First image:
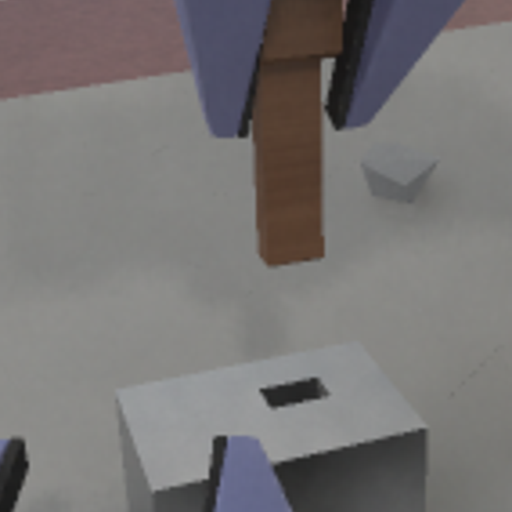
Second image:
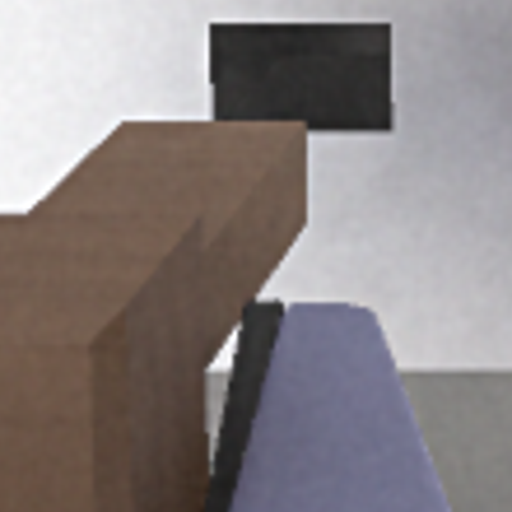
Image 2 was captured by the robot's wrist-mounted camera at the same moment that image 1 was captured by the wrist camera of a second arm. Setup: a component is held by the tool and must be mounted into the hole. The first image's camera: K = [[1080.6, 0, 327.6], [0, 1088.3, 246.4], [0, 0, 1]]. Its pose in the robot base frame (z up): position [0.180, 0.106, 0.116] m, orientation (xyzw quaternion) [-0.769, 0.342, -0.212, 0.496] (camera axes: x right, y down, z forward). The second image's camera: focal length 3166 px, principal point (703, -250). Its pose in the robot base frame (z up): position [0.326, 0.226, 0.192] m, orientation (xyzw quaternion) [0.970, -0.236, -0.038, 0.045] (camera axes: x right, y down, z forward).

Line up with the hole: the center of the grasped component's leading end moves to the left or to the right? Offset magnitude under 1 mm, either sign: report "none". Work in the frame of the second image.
none
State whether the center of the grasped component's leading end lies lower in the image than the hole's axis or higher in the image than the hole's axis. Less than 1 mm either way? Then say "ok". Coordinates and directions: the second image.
ok
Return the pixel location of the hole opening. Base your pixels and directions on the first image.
(294, 392)
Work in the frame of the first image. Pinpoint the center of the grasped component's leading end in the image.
(290, 258)
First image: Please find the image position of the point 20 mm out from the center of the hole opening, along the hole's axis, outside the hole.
(291, 277)
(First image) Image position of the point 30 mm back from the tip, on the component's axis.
(285, 57)
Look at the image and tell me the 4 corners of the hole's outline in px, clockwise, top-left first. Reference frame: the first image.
(258, 389), (317, 376), (331, 396), (270, 409)
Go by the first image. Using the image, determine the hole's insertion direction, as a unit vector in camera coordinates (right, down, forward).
[0.01, 0.91, 0.42]
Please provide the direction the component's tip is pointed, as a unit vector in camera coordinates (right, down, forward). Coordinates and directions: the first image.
[0.01, 0.91, 0.42]
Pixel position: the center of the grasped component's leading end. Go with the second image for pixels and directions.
(217, 169)
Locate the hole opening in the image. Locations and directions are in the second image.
(300, 78)
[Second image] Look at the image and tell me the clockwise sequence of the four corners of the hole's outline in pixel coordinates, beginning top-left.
(208, 23), (390, 23), (392, 133), (212, 132)
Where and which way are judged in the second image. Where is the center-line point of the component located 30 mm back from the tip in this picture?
(55, 359)
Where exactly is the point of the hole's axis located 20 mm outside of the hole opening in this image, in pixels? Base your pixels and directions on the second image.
(226, 165)
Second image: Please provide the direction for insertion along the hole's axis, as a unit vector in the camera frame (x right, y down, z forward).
[0.05, -0.11, 0.99]
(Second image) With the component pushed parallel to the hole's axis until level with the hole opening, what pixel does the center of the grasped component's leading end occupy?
(303, 68)
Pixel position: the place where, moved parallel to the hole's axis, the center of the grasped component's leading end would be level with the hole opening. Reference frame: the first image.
(294, 390)
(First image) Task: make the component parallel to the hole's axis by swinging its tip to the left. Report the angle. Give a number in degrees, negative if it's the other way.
0
